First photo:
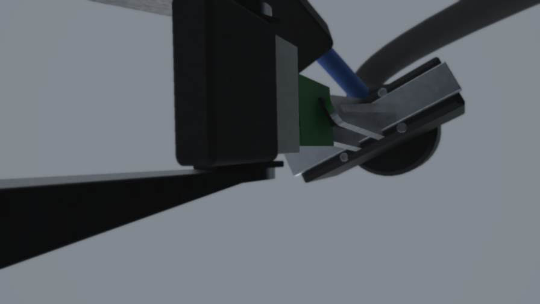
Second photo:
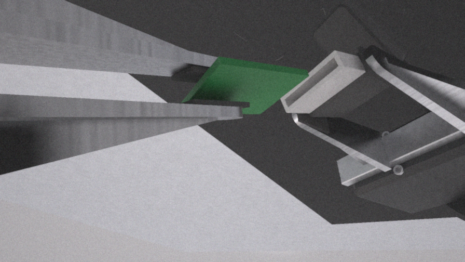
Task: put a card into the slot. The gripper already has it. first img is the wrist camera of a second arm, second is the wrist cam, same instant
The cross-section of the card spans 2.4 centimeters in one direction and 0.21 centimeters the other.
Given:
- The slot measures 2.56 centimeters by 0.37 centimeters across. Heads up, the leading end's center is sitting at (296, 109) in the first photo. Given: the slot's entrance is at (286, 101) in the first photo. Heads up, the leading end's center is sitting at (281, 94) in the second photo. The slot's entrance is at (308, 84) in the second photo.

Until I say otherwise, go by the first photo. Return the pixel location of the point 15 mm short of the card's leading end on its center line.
(313, 113)
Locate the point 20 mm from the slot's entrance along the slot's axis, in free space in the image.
(314, 108)
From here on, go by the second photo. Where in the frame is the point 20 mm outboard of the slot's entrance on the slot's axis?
(269, 79)
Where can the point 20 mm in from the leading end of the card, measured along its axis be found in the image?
(232, 90)
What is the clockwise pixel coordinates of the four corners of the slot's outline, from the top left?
(284, 99), (333, 57), (338, 65), (287, 107)
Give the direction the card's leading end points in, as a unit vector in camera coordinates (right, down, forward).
[0.80, -0.03, 0.60]
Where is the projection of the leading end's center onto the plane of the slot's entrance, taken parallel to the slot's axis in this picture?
(313, 96)
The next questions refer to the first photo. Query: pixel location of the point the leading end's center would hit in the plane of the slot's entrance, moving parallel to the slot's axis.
(270, 104)
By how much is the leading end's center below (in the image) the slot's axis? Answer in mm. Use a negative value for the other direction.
1.8
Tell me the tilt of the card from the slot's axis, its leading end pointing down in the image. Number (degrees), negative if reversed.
0
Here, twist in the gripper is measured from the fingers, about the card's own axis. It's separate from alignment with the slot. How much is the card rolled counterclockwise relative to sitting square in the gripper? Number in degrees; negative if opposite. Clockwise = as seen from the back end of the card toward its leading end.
22
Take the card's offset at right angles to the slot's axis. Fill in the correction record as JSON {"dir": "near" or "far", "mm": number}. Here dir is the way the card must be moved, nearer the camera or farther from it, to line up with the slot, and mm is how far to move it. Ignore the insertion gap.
{"dir": "near", "mm": 4.8}
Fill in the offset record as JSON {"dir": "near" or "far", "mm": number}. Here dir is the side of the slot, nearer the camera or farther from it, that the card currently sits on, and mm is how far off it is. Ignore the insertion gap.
{"dir": "far", "mm": 4.8}
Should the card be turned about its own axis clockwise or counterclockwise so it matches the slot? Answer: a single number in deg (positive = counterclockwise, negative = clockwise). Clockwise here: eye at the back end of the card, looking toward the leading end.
3
